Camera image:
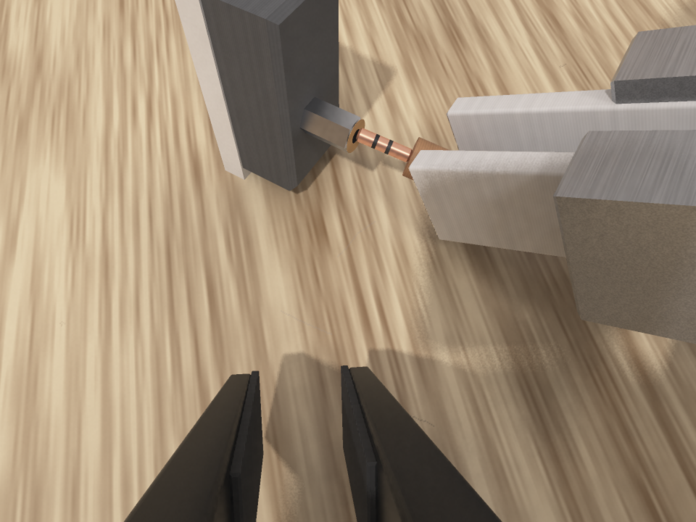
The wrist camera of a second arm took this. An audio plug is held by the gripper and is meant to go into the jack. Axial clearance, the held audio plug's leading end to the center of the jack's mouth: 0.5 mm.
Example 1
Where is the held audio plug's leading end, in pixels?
(357, 133)

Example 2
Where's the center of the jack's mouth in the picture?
(355, 136)

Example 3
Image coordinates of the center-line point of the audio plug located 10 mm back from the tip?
(395, 150)

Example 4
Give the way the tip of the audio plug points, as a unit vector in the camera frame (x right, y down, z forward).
[-0.92, -0.39, -0.04]

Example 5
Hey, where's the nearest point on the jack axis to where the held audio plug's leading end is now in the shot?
(357, 137)

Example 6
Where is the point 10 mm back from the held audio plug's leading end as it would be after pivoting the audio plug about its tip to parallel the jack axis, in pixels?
(393, 150)

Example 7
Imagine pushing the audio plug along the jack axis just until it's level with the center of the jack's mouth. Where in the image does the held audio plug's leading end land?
(356, 133)

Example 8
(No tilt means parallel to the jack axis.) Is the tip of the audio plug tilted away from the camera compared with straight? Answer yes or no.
no

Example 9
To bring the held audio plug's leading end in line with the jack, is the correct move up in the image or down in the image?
Down

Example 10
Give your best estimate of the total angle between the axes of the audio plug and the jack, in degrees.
17 degrees
